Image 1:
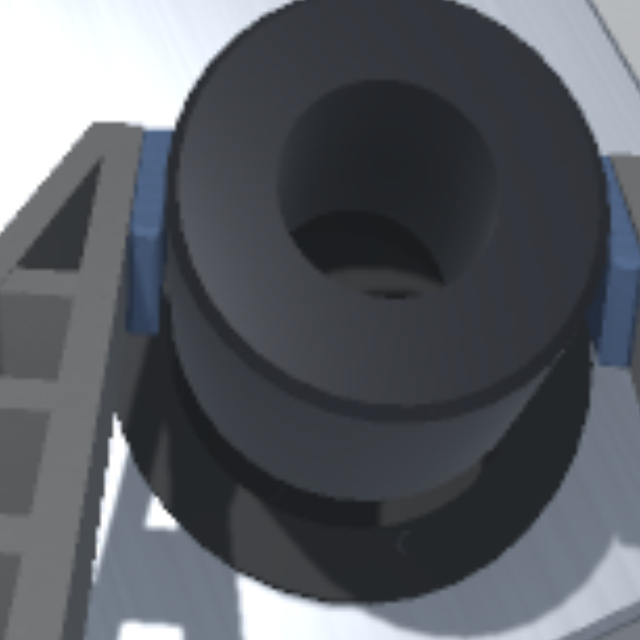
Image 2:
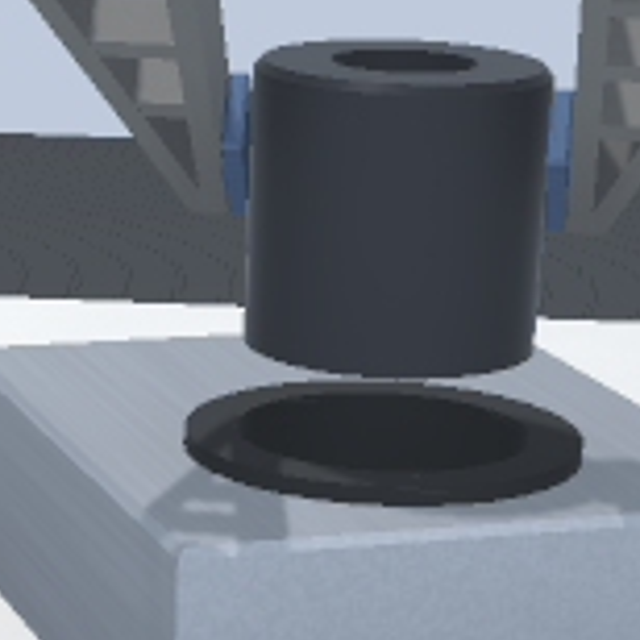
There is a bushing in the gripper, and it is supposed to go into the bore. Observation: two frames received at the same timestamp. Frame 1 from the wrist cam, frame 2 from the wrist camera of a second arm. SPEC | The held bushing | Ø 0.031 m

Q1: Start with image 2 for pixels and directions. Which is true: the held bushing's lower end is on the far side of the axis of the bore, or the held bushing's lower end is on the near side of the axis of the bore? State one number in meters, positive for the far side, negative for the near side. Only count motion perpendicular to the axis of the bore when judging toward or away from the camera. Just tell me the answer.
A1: 0.0001
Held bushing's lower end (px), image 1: [355, 301]
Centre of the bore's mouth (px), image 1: [347, 331]
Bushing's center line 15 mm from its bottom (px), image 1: [370, 247]
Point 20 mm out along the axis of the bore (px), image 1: [365, 265]
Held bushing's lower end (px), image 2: [388, 342]
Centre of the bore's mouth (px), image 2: [383, 430]
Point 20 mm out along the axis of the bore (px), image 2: [393, 245]
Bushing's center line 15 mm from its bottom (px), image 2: [396, 201]
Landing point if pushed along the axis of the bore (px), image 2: [383, 430]
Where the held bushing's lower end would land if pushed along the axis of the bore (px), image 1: [347, 330]
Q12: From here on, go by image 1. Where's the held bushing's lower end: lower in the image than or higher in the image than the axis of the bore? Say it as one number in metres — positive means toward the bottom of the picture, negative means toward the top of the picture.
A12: -0.0001
